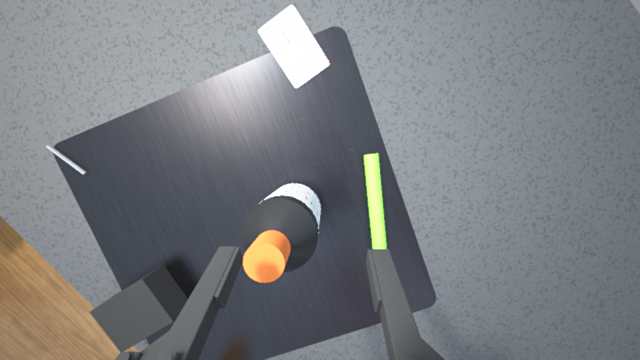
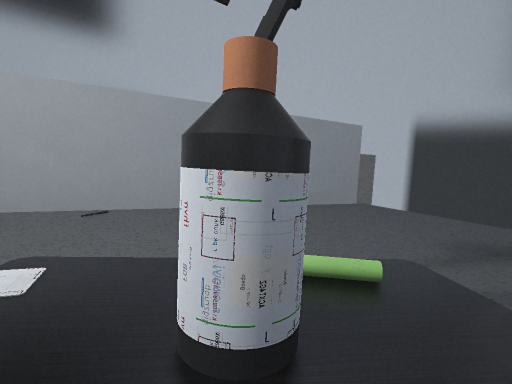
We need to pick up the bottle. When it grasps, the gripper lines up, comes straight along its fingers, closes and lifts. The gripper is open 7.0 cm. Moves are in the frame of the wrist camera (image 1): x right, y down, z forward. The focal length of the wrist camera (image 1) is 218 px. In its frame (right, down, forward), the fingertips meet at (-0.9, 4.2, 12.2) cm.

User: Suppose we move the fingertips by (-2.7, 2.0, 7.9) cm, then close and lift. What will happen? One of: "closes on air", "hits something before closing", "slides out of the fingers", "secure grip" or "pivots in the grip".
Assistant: secure grip

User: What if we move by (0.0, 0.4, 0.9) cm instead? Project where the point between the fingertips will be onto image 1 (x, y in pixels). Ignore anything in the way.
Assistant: (304, 256)

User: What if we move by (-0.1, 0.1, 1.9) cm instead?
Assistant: (304, 245)

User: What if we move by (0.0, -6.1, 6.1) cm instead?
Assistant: (309, 156)

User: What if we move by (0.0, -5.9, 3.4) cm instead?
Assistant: (307, 155)
